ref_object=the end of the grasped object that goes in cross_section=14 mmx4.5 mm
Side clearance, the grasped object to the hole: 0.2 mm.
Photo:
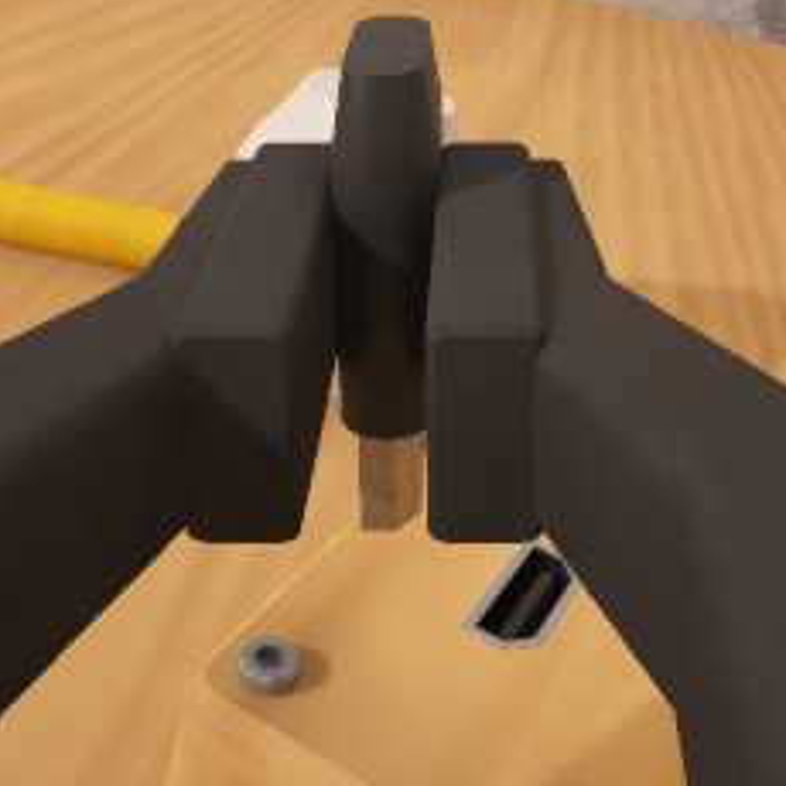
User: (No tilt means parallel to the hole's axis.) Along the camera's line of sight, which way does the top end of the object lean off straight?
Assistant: Toward the camera
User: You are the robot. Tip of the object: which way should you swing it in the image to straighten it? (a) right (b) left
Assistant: b
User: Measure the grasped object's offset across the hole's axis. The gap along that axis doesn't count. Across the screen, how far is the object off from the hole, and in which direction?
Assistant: 13.6 mm to the left
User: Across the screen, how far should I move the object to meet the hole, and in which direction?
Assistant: 13.6 mm to the right
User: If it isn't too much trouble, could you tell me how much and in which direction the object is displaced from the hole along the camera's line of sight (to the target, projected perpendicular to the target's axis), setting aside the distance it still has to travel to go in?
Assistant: 12.8 mm toward the camera
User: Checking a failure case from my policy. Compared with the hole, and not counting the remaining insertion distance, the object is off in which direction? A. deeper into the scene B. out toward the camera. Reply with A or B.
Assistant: B
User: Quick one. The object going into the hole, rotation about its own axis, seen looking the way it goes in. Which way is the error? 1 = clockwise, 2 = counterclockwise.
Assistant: 2
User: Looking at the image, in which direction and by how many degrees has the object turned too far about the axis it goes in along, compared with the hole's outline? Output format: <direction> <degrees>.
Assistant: counterclockwise 25
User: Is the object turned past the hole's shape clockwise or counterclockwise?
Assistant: counterclockwise
